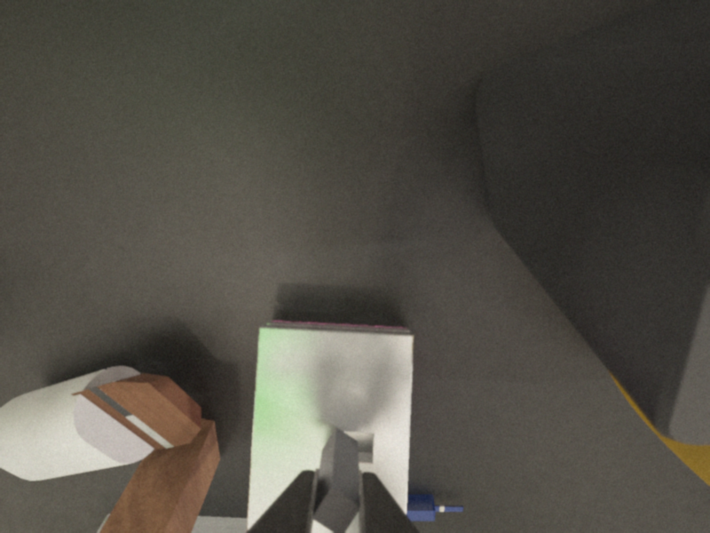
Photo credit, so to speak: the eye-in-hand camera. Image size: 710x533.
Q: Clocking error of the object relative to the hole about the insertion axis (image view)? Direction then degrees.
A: CW 30 deg

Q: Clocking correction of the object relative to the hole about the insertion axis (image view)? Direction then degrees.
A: CCW 30 deg

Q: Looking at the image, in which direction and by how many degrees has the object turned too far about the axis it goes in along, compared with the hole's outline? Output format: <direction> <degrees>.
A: clockwise 30

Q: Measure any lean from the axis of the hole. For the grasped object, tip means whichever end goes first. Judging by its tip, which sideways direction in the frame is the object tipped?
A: Left

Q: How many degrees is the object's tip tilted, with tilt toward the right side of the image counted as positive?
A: -2°

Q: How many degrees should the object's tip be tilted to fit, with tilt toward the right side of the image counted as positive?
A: 2°

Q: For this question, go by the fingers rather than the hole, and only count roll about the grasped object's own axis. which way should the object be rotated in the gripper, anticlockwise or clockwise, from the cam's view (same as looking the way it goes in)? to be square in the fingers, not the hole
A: anticlockwise

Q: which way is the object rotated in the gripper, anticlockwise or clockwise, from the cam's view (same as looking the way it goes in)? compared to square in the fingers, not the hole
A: clockwise

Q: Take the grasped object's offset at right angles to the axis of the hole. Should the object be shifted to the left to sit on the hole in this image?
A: No

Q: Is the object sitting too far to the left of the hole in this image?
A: Yes

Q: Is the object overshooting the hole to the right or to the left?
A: left

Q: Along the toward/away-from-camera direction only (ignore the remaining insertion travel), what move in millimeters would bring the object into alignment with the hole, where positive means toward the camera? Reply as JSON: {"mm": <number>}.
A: {"mm": -1}
